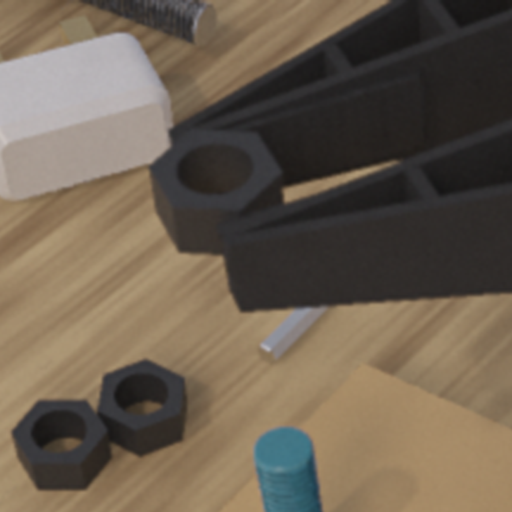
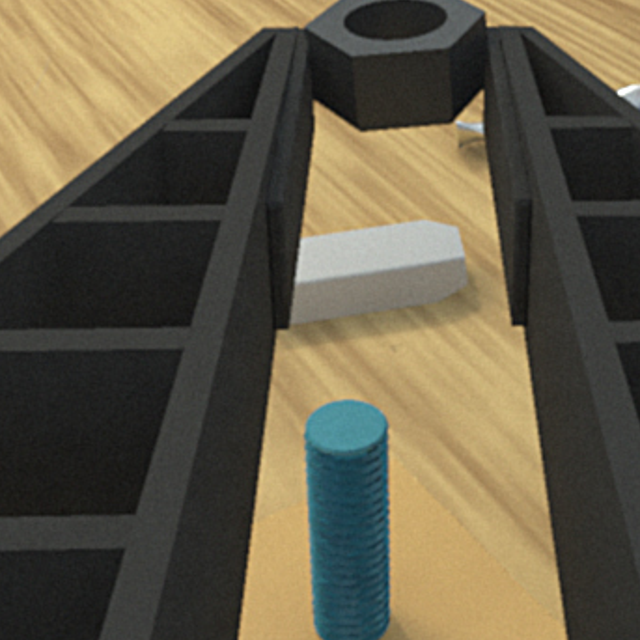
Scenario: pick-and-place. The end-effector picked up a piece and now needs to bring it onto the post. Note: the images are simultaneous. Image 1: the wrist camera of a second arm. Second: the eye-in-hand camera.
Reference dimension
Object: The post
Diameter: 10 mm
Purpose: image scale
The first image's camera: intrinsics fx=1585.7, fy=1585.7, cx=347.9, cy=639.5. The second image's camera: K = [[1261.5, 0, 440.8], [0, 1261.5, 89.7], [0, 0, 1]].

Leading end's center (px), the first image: (220, 217)
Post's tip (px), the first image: (282, 447)
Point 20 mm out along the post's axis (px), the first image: (267, 354)
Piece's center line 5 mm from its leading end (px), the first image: (217, 189)
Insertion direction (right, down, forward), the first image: [0.08, 0.59, 0.80]
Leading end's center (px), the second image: (400, 93)
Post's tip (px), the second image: (346, 424)
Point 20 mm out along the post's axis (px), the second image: (341, 277)
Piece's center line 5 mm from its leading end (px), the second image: (397, 50)
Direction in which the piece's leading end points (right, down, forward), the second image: [0.05, 0.89, 0.45]
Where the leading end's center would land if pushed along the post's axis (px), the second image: (403, 412)
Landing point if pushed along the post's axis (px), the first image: (258, 423)
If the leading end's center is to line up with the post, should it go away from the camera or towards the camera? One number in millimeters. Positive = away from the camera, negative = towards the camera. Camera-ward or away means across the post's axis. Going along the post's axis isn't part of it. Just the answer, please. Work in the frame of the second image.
-2
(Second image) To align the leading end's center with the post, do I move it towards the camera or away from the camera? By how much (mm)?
Towards, 2 mm
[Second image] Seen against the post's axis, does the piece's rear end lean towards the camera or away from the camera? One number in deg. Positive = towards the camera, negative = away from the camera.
2
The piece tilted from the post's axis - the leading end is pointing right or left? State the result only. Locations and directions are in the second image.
Right
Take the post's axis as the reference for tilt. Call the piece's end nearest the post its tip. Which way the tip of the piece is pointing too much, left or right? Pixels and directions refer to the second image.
It points too much to the right.
